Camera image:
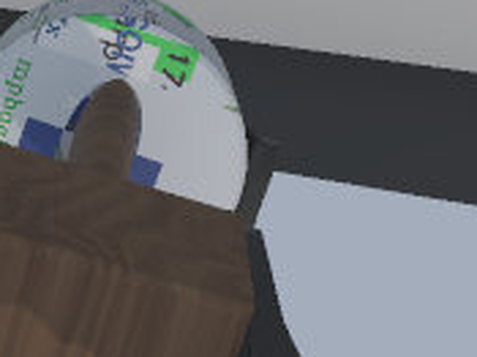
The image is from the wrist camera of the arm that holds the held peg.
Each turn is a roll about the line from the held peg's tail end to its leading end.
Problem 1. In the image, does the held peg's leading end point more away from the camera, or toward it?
Away

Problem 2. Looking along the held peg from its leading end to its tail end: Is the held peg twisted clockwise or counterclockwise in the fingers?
Counterclockwise

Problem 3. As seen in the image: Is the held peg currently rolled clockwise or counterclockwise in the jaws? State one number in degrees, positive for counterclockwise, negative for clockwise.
-15

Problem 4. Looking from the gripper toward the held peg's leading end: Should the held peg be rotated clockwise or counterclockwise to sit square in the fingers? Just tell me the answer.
Counterclockwise
